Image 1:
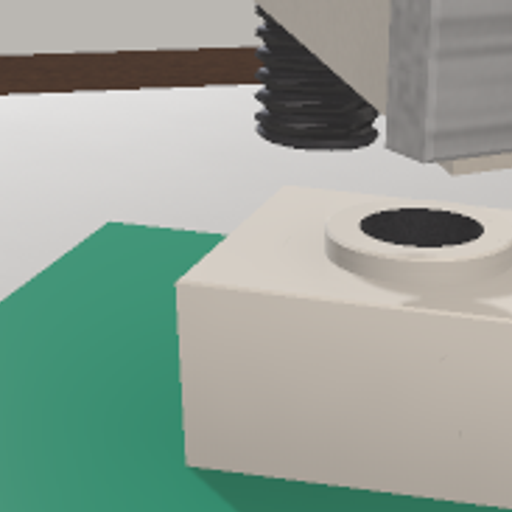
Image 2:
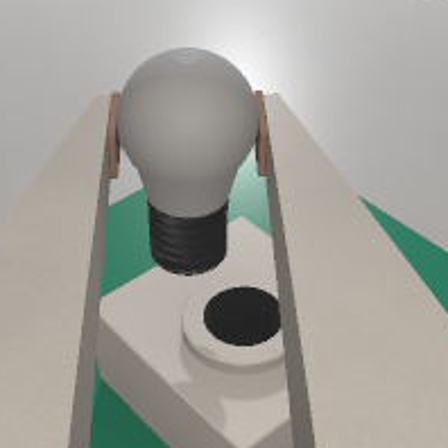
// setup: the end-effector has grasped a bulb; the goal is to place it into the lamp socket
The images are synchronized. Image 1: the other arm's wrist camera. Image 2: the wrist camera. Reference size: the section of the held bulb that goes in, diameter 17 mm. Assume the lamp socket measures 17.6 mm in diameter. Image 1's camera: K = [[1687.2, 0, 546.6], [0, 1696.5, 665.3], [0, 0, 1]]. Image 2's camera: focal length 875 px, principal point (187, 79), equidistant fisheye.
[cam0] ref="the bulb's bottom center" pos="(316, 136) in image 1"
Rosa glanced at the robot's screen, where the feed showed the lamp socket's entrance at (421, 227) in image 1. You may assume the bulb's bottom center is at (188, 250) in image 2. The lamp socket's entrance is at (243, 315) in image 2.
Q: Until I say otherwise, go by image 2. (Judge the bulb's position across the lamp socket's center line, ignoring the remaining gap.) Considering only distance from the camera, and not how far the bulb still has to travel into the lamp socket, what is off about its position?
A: It is too far from the camera
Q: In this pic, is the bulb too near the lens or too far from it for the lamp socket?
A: Too far
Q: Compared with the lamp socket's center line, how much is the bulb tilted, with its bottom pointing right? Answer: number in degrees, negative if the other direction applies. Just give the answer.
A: -2
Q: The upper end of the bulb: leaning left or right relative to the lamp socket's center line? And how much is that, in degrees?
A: right, 2 degrees
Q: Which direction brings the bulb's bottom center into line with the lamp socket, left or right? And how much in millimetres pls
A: right, 11.5 mm
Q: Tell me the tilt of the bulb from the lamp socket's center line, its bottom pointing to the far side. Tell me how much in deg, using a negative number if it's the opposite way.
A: 0
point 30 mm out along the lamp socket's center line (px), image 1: (426, 0)
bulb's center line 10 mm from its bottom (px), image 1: (318, 59)
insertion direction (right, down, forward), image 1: [-0.06, 0.85, 0.53]
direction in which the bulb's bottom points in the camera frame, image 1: [-0.08, 0.86, 0.50]
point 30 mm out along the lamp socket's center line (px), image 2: (243, 212)
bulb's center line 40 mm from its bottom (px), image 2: (187, 95)
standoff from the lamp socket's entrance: 11.9 mm
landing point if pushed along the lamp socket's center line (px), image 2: (190, 288)
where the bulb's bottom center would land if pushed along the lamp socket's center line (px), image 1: (318, 222)
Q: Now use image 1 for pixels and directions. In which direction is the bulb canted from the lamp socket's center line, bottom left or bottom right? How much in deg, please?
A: left, 2 degrees
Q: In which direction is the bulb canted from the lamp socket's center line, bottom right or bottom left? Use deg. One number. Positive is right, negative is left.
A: -2
